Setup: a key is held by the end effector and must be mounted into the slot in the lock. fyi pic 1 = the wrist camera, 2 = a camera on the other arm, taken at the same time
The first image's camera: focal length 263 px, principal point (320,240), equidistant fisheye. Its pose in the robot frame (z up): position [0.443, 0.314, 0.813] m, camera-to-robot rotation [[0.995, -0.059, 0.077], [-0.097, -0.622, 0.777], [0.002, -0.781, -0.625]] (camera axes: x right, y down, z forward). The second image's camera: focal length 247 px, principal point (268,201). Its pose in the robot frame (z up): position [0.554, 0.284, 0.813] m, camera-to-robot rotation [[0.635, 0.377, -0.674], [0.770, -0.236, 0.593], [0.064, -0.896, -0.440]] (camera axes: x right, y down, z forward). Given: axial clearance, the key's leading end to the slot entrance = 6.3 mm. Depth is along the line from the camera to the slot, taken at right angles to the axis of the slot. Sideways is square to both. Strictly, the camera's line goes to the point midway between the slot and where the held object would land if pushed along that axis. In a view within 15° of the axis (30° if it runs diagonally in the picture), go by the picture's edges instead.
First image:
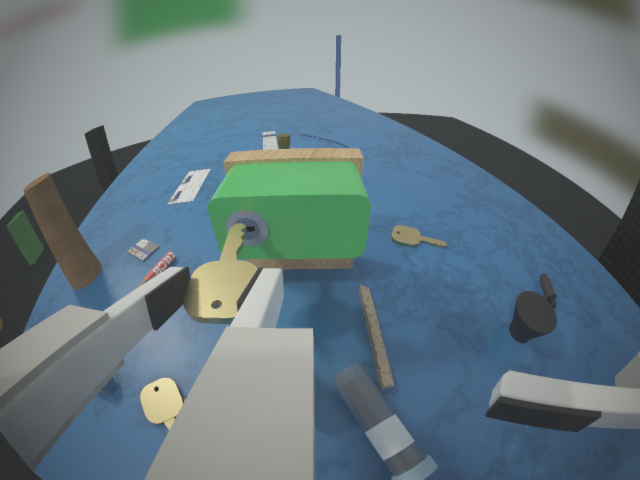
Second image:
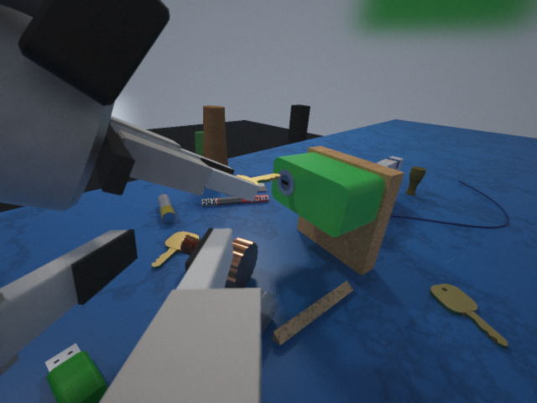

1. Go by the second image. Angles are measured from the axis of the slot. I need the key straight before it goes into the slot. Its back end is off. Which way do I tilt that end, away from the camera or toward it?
Away from the camera.

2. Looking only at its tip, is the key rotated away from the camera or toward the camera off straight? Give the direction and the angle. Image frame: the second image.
Away from the camera, 2°

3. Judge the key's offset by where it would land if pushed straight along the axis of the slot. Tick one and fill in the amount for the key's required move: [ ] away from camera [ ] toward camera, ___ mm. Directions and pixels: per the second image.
Away from camera, 2.1 mm

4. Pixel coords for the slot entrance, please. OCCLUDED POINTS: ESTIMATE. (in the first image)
(246,229)

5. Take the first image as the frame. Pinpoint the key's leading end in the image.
(240,225)

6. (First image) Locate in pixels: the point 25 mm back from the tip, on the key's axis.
(229,261)

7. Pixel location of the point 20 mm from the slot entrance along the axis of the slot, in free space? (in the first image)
(238,255)

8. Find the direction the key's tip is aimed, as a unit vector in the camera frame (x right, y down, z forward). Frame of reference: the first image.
[-0.06, -0.62, 0.78]

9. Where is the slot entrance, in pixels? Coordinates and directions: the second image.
(285,182)

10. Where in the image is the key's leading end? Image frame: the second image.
(279,175)

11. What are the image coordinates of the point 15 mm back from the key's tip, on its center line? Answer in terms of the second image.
(264,179)

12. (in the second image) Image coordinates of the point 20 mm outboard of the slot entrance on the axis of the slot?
(265,186)

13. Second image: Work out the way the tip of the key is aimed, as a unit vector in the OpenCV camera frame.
[0.79, -0.22, 0.57]

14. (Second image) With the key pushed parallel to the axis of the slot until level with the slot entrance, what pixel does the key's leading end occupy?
(285,174)

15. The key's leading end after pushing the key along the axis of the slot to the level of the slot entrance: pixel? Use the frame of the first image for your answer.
(242,218)
